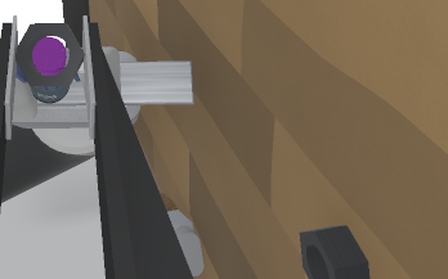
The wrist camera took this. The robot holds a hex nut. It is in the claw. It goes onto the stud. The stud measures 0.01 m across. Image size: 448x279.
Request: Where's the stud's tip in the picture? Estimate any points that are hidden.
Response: (49, 54)

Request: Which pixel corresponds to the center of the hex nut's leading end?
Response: (51, 56)

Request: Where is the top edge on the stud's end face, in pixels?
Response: (49, 37)

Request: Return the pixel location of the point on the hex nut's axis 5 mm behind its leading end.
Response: (49, 55)

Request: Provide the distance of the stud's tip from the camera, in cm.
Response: 18.3 cm

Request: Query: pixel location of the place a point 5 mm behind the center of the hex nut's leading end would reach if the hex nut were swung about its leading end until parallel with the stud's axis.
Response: (52, 53)

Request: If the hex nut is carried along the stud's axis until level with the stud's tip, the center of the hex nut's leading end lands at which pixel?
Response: (51, 59)

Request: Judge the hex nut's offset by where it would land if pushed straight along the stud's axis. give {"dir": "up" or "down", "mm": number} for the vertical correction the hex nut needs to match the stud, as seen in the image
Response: {"dir": "up", "mm": 1}

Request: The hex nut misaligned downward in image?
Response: Yes

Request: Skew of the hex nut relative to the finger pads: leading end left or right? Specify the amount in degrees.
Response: 6° right

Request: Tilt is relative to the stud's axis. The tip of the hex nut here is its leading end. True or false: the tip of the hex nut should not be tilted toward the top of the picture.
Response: True

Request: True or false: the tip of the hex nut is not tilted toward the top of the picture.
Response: False

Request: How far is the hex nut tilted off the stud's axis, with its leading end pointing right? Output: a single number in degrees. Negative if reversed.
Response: +6

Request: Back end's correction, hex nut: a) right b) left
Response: a
